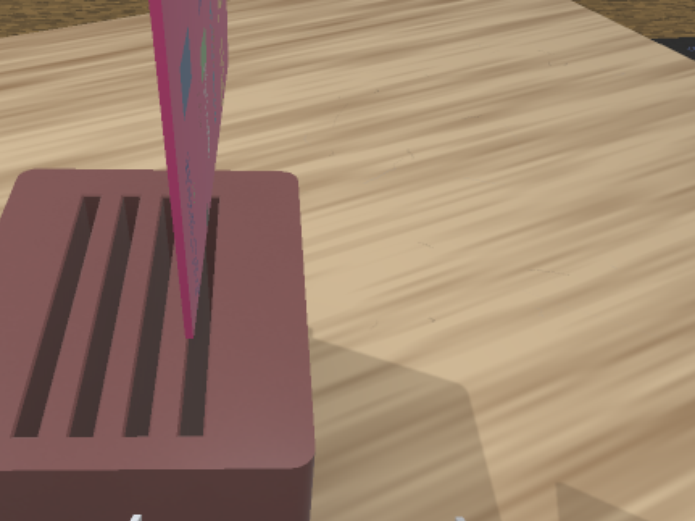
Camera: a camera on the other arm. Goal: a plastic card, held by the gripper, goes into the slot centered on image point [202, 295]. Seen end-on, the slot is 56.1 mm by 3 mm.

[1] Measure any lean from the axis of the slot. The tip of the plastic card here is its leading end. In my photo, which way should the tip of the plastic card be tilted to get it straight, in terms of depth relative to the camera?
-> Toward the camera

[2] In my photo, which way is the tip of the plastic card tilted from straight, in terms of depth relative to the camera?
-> Away from the camera

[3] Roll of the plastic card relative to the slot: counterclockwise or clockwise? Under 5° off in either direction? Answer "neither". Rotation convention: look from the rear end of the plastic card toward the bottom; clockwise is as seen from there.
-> neither

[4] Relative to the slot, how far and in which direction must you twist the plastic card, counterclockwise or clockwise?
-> Twist it 3° counterclockwise.

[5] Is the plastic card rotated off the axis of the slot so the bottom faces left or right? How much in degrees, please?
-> 0°

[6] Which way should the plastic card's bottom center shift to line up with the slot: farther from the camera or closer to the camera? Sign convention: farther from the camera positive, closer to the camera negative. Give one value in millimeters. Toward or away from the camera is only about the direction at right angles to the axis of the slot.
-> 2.7
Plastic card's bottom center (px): (210, 180)
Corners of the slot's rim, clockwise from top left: (202, 196), (219, 196), (202, 434), (179, 434)
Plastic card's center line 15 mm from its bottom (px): (204, 77)
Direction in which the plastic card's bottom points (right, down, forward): [-0.05, 0.58, 0.81]
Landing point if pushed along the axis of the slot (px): (217, 306)
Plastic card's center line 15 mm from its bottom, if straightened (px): (203, 67)
